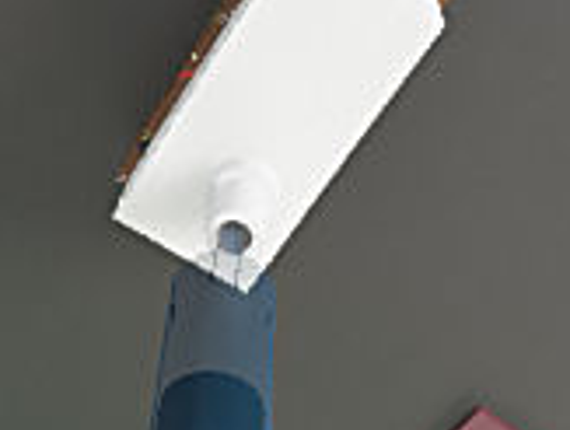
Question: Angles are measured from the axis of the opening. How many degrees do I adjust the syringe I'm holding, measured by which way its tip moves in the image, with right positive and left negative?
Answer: 4°

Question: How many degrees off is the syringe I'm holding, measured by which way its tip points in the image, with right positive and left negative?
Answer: -4°

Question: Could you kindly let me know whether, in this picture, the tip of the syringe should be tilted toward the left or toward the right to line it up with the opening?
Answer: The tip should be tilted toward the right.

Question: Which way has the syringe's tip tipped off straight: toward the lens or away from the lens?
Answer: Toward the lens, by 5°.
